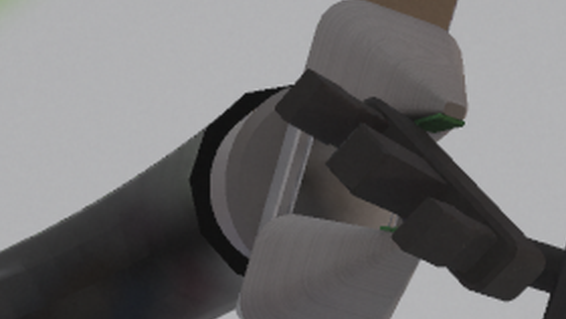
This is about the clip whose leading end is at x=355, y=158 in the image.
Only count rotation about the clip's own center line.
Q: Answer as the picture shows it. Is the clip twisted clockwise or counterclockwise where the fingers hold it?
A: Clockwise
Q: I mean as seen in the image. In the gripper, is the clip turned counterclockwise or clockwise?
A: Clockwise
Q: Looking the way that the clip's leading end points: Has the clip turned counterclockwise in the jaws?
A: Yes
